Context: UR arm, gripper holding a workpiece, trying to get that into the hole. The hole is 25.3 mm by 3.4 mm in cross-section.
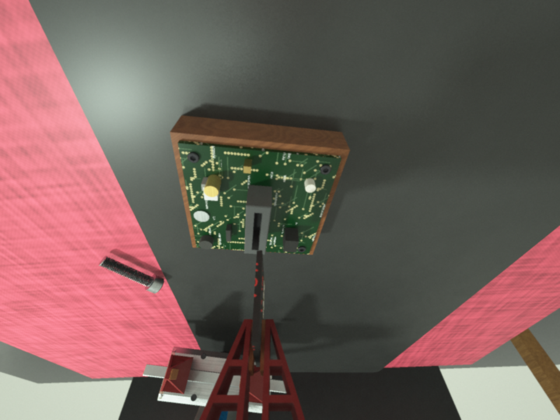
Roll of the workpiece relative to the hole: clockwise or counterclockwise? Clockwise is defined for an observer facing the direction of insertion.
Counterclockwise
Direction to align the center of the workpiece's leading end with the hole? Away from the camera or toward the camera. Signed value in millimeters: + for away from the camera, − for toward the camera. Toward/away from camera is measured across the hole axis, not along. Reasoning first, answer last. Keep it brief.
Leading end at (261, 268), hole at (256, 232)
Gap along the axis ≈ 16.6 mm
Pushed straight in, it lands at (262, 236)
Its miss has a component of 3.7 px away from the camera
Scale that way ≈ 1.44 px/mm
Offset = 3.7 / 1.44 = 2.6 mm
Answer: -2.6
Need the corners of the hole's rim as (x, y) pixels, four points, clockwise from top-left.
(254, 212), (262, 213), (258, 250), (251, 249)
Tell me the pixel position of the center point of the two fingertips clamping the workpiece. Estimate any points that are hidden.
(259, 322)
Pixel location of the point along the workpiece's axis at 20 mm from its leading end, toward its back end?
(258, 317)
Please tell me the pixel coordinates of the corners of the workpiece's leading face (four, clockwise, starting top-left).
(256, 250), (262, 250), (264, 283), (259, 283)
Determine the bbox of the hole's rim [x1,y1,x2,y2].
[251, 212, 262, 250]
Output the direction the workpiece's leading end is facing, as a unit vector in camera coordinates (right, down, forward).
[-0.01, -0.68, 0.73]
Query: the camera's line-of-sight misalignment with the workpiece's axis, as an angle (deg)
57
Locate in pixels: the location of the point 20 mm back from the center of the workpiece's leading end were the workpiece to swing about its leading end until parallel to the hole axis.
(258, 317)
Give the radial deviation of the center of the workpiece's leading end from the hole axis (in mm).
3.7
